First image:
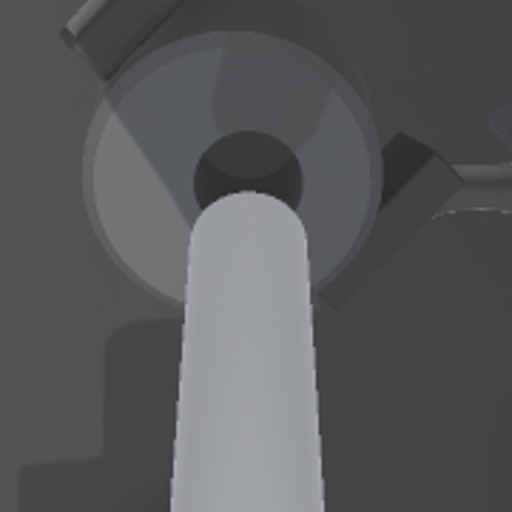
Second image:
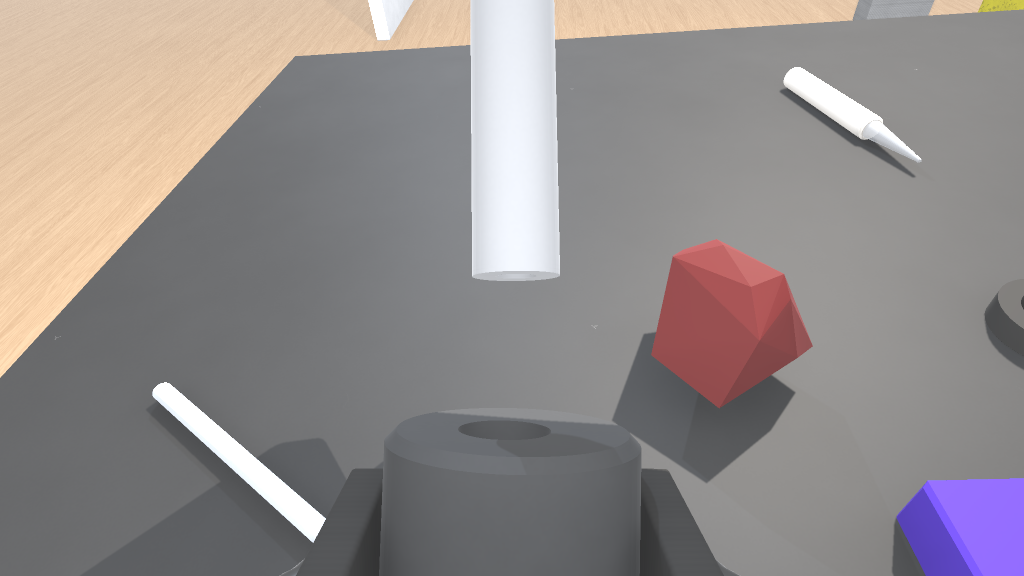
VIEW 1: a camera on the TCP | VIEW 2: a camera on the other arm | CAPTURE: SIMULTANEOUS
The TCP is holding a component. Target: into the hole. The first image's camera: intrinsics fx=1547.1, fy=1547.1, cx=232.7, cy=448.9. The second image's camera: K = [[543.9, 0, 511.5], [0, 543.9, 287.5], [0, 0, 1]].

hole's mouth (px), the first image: (248, 184)
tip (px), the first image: (248, 245)
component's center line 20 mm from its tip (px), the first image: (248, 328)
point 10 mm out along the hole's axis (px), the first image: (248, 212)
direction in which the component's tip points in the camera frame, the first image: [0.01, -0.56, 0.83]
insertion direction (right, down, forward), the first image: [0.01, -0.51, 0.86]
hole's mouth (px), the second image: (504, 429)
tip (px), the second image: (516, 276)
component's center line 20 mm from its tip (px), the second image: (514, 155)
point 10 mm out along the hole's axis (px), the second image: (506, 366)
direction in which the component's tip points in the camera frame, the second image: [0.01, 1.00, -0.09]
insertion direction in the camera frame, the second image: [-0.03, 1.00, -0.05]
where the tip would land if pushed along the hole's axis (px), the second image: (511, 430)
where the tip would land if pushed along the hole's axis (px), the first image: (247, 173)
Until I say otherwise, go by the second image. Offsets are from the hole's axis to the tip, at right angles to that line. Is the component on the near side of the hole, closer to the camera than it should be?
Yes
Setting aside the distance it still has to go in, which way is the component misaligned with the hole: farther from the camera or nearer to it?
Nearer
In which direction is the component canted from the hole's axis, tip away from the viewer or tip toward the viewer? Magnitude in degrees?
toward, 2.5 degrees
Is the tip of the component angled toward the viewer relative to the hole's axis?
yes
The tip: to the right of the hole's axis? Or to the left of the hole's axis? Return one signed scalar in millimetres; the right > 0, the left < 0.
1.2
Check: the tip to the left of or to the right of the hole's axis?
right
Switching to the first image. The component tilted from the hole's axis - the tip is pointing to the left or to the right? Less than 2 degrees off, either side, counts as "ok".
ok
